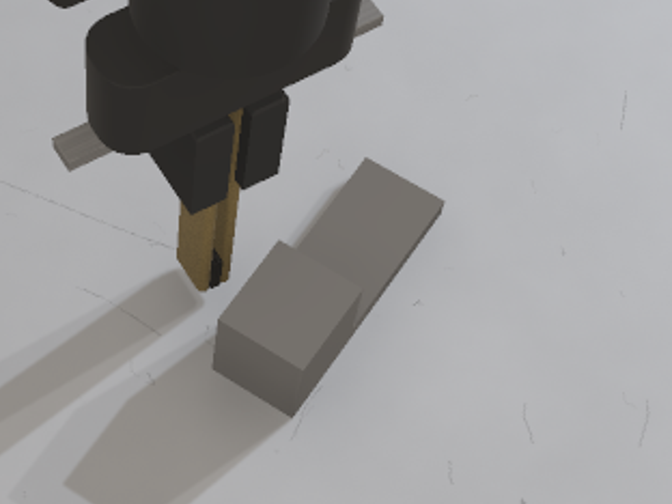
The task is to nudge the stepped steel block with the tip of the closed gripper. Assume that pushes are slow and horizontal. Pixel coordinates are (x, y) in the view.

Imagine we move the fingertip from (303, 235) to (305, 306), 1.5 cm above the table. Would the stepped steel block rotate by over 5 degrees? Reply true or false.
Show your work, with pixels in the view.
In the view, it goes mostly down.
The center of mass is at (306, 305).
The push's line passes through the center of mass.
Pushing down, through the center of mass, slides it with almost no turn.
Answer: false
